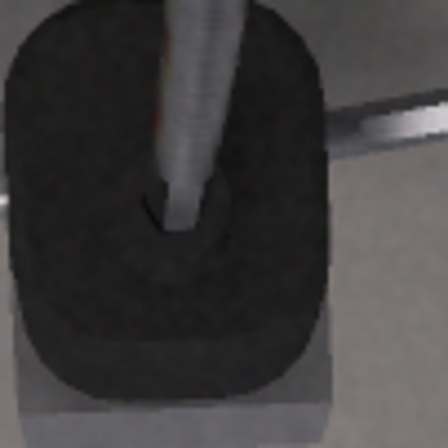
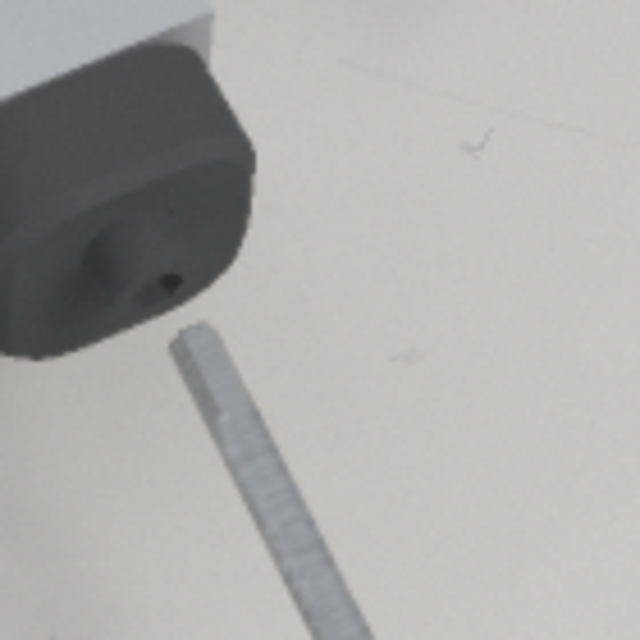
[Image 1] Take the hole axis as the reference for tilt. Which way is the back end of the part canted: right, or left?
It's canted right.
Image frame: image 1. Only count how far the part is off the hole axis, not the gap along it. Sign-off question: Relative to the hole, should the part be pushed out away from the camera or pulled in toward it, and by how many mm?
Out away from the camera, 2.8 mm
